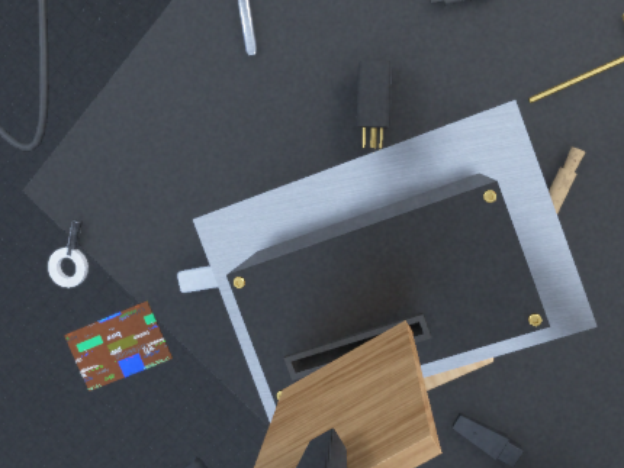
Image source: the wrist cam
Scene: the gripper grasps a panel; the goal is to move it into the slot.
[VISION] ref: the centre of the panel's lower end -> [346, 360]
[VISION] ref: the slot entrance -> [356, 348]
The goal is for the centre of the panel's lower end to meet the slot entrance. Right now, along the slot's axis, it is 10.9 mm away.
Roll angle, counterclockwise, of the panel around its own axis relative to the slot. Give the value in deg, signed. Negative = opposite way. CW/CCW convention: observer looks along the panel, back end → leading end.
+10

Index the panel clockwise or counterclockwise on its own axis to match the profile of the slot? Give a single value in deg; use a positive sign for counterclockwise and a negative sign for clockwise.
-10

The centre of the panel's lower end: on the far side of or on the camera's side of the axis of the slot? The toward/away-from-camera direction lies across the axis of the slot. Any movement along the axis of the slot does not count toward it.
Far side

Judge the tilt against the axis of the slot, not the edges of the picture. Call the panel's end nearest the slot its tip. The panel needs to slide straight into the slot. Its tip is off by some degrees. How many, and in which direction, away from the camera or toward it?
3 degrees, away from the camera.

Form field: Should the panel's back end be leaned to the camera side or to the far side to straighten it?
The back end should be leaned 3° to the far side.

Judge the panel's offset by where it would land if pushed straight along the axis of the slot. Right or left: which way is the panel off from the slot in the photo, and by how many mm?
Left, 3 mm

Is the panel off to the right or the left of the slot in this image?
The left

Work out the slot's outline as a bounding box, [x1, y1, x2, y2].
[291, 322, 423, 373]

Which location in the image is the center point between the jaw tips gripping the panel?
[340, 461]

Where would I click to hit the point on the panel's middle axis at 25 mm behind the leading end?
[343, 388]

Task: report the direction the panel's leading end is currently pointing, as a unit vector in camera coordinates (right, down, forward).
[0.05, -0.04, 1.00]

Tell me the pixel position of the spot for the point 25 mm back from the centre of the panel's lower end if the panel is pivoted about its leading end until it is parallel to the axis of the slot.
[339, 390]

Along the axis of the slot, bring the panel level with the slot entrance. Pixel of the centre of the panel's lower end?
[349, 349]

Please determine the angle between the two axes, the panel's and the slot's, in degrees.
4
